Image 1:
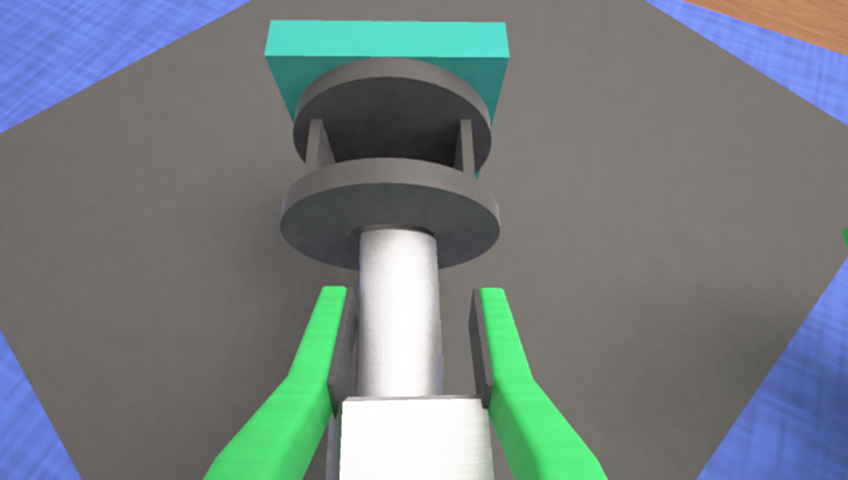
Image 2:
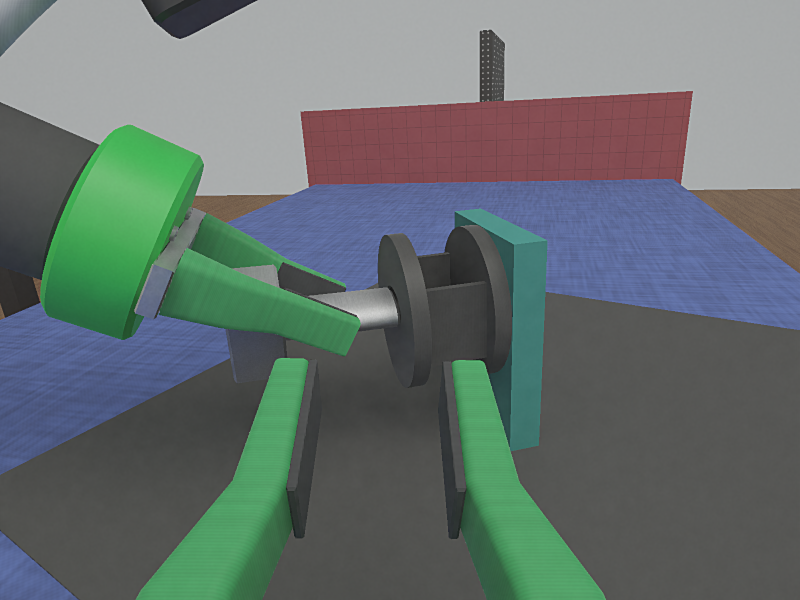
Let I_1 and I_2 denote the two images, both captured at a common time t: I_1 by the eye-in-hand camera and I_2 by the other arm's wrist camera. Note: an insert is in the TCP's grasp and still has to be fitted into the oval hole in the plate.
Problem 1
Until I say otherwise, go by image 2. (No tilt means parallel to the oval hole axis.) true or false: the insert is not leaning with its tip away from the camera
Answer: false
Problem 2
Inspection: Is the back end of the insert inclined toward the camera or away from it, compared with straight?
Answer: The back end is inclined 2° toward the camera.
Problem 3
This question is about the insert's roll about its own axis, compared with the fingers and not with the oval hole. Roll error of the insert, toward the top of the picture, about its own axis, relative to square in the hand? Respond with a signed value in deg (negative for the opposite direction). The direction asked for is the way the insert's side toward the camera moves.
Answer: -16
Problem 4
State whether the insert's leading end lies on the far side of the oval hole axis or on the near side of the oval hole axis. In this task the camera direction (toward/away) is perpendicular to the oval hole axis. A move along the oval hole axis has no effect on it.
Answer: Near side
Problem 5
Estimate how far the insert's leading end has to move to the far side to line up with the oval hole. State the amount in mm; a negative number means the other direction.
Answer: 2
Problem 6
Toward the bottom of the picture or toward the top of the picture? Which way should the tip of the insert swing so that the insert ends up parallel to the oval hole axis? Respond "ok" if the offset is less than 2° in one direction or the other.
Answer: ok
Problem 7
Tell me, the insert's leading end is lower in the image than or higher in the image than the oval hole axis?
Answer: Lower
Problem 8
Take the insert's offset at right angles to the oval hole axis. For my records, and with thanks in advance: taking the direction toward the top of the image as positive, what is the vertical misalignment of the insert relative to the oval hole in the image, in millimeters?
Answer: -1 mm
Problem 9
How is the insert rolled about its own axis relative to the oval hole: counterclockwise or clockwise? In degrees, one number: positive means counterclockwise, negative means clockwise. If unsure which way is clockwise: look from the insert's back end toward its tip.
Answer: -16
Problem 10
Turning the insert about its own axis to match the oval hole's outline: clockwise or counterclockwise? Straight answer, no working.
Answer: Counterclockwise
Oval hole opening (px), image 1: (391,234)
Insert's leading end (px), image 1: (398,235)
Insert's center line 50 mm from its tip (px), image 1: (401,426)
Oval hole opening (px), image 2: (393,304)
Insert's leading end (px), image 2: (393,306)
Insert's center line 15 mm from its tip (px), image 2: (357,310)
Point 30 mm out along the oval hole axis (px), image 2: (320,314)
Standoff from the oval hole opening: 0 mm
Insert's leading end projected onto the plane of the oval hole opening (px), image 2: (394,306)
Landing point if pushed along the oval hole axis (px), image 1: (398,234)
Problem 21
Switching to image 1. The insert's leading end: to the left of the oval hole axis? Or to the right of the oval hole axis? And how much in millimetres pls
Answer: Right, 2 mm
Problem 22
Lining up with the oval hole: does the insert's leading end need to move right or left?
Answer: Left
